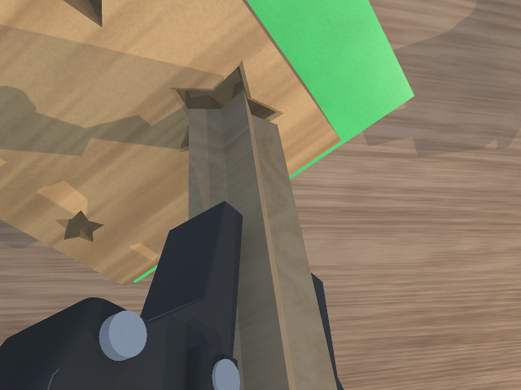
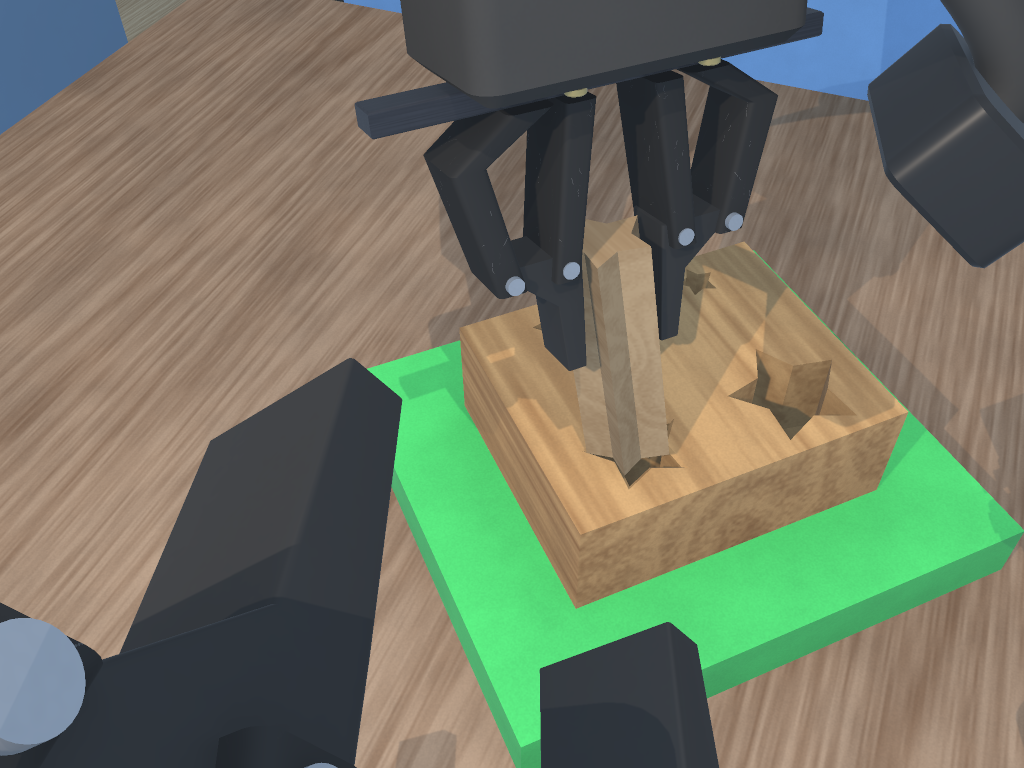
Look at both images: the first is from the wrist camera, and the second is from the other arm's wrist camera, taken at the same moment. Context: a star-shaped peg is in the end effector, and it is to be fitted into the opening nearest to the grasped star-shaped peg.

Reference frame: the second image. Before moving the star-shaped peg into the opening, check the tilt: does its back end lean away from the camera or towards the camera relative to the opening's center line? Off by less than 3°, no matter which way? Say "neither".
Away

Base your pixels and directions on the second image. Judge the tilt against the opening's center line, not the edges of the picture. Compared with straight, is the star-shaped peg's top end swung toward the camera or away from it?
The top end is swung away from the camera.

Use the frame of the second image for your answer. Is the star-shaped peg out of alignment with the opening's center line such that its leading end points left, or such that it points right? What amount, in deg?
9° right

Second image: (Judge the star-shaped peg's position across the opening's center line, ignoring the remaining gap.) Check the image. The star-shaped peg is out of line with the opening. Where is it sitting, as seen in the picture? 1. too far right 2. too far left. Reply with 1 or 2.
2

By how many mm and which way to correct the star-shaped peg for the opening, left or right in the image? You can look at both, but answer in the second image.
2.3 mm right

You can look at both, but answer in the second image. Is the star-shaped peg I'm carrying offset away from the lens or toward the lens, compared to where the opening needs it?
It's offset toward the lens.
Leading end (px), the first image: (231, 128)
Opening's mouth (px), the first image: (224, 117)
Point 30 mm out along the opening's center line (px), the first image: (239, 183)
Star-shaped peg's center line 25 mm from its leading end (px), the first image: (238, 196)
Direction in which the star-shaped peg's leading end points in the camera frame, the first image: [-0.12, -0.75, 0.66]
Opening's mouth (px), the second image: (636, 446)
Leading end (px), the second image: (628, 444)
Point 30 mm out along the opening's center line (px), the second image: (644, 377)
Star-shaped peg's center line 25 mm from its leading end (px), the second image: (621, 382)
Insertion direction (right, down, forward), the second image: [0.02, 0.69, 0.72]
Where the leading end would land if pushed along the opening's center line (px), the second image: (628, 448)
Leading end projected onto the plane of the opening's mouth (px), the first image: (230, 124)

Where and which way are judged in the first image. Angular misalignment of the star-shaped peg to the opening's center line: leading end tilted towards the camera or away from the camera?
Towards

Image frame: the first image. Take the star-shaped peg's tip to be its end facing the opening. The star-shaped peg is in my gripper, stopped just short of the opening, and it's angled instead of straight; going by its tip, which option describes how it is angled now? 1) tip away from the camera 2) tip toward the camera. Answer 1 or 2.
2

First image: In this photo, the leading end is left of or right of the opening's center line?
Right

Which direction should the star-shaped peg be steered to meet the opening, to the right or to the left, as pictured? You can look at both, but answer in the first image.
It should be steered to the left.
